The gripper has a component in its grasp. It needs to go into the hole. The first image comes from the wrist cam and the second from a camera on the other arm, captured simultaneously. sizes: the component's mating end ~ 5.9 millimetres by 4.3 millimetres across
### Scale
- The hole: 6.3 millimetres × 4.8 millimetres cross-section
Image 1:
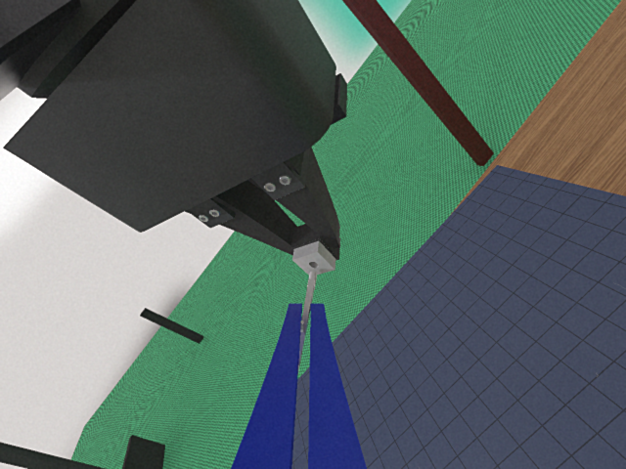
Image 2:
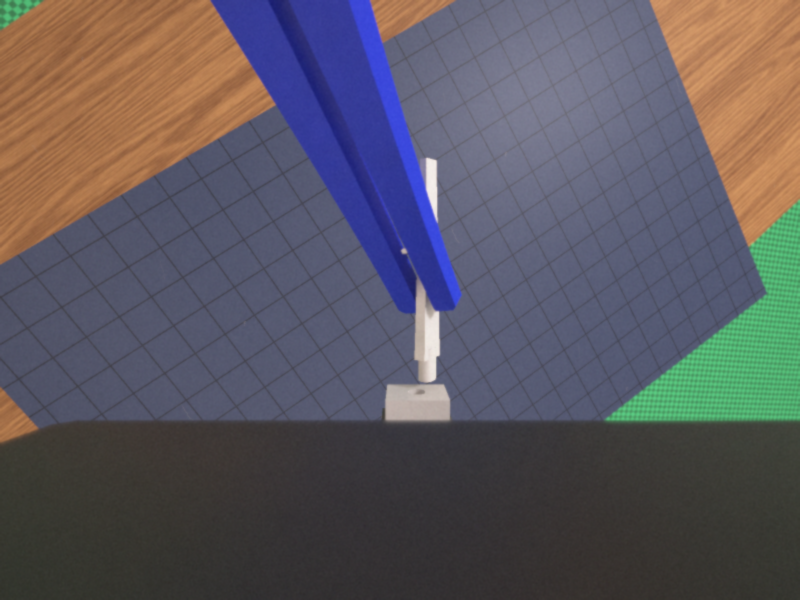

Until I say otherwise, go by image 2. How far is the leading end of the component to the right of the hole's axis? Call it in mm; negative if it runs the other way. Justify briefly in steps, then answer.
Tip at x=427, y=379, hole at x=416, y=391
Gap along the axis ≈ 2.4 mm
Pushed straight in, it lands at x=427, y=387
Its miss has a component of 10.4 px right
Scale that way ≈ 3.47 px/mm
Offset = 10.4 / 3.47 = 3.0 mm
So: 3.0
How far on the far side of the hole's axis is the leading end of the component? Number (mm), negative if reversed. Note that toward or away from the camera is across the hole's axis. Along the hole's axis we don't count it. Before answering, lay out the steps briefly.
Image 2: tip at x=427, y=379, hole at x=416, y=391
Image 1: tip at x=313, y=274, hole at x=313, y=264
Let g be the gap along the axis, d the offset away from image 2's camera, and s the offset to the right in image 2
s ≈ 3.0 mm
In image 2 it looks 3.5 mm out along the axis: 0.97 g + 0.24 d = 3.5
In image 1 it looks 0.4 mm across the axis (right is positive): 0.57 d - 0.82 s = 0.4
Solving: g = 2.4 mm, d = 5.0 mm
So: 5.0
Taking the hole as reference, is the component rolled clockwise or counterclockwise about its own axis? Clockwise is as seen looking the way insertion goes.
Clockwise
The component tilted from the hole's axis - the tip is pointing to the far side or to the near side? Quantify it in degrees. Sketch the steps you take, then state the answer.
If it were straight, the component would be seen about 78° from end-on
It's seen about 73° from end-on
Its rear end leans 78 - 73 = 5° to the near side, so its tip points to the far side
So: Far side, 5 degrees
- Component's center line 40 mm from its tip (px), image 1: x=301, y=338
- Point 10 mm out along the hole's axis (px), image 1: x=311, y=279
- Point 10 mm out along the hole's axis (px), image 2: x=416, y=356
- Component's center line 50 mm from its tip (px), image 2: x=428, y=206
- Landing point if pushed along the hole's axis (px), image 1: x=313, y=270
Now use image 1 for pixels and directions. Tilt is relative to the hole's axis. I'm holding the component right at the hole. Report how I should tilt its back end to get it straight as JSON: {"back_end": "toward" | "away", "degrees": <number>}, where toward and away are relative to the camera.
{"back_end": "away", "degrees": 4}
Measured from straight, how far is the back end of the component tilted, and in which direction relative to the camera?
4°, toward the camera
